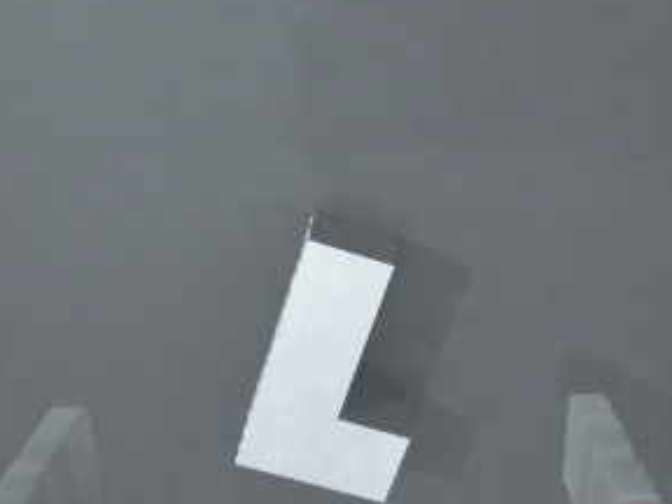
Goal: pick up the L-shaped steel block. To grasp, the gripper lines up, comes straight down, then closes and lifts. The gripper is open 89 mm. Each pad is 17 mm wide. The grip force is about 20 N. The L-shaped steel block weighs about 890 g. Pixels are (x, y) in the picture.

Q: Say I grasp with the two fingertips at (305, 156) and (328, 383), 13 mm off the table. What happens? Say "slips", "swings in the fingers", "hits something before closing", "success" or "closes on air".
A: hits something before closing
